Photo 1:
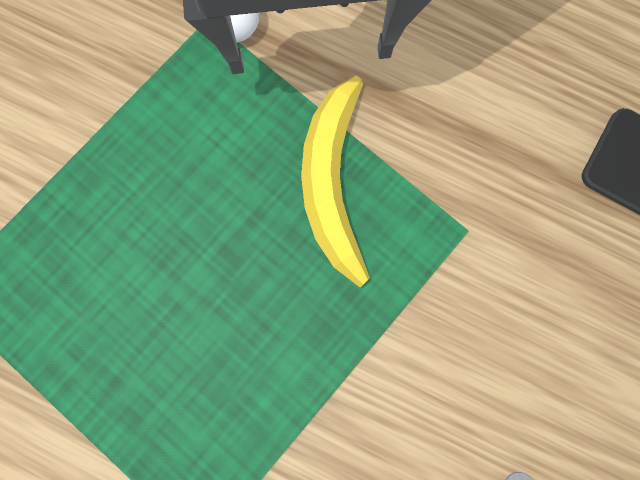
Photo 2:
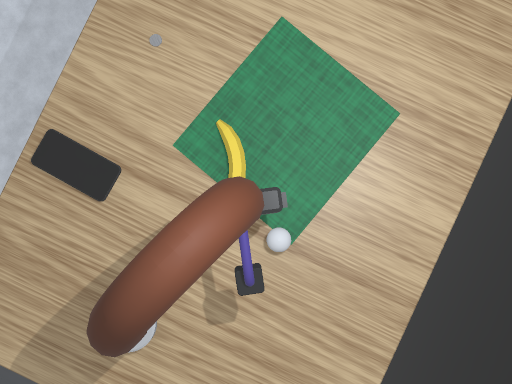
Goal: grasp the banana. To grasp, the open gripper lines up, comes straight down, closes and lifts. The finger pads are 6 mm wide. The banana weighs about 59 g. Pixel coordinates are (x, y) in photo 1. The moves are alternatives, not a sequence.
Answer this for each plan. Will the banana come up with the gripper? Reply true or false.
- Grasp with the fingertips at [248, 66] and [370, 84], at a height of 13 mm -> false
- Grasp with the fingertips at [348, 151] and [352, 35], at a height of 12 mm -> false
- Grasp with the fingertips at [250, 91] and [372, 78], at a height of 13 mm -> false
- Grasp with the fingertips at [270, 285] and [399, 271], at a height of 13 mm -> false
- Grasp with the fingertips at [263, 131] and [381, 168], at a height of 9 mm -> true
